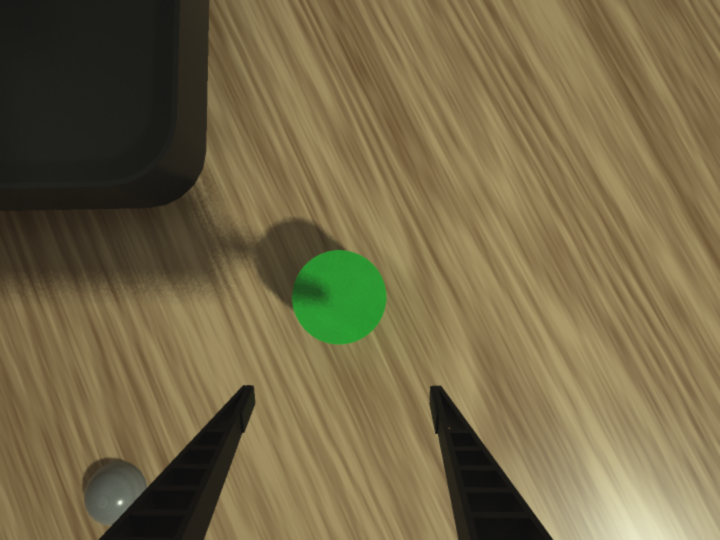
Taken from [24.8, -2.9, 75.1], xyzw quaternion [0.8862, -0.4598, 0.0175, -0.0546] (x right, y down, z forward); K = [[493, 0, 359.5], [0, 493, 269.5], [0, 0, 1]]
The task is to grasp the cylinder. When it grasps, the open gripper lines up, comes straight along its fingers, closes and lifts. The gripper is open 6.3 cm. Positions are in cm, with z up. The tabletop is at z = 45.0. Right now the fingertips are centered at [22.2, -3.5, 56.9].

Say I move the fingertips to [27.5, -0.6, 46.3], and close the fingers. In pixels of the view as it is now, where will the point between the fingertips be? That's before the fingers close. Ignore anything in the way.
[363, 264]

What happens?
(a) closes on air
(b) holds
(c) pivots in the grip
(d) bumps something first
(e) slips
d
